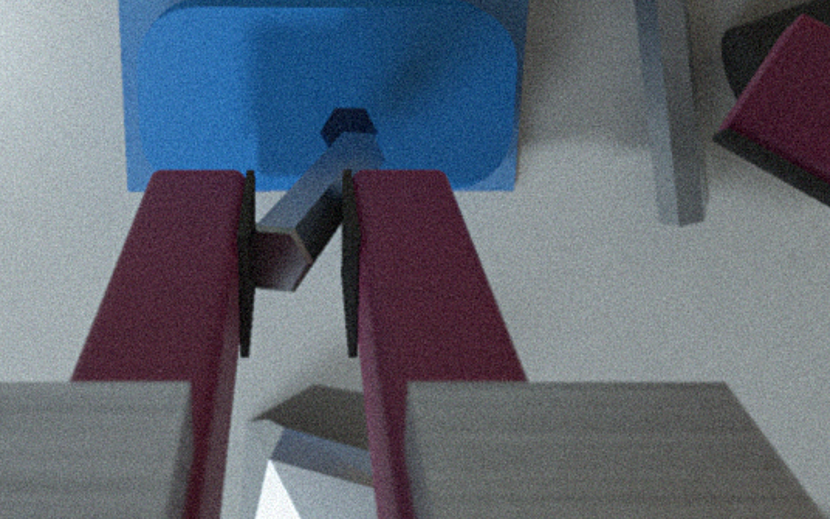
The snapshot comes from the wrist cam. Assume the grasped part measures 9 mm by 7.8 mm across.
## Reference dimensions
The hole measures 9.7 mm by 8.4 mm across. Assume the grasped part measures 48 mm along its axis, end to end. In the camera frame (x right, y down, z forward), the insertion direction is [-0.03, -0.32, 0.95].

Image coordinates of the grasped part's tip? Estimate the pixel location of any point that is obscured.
(358, 156)

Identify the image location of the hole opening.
(348, 132)

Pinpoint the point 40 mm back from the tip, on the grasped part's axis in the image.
(291, 238)

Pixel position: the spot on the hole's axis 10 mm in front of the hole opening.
(353, 148)

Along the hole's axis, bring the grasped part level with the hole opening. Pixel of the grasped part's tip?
(353, 143)

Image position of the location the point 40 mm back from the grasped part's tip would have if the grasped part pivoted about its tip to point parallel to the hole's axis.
(386, 245)

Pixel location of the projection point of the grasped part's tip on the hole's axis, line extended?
(353, 145)

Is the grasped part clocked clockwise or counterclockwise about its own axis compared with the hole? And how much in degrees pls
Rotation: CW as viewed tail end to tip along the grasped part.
0°

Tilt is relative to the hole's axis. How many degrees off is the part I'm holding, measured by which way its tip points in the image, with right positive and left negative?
16°

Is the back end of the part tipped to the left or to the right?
left

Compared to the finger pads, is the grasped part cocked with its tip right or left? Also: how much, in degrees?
Right, 15°
